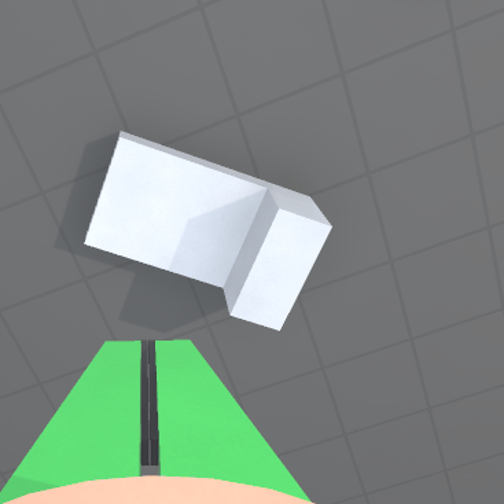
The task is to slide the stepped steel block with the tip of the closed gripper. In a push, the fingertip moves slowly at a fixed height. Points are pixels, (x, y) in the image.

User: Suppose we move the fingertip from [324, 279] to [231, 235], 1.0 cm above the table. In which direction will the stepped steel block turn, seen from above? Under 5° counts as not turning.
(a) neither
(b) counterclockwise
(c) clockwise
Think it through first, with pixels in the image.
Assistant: In the image, it goes mostly left.
The center of mass is at [225, 234].
The push's line passes through the center of mass.
Pushing left, through the center of mass, slides it with almost no turn.
Answer: a
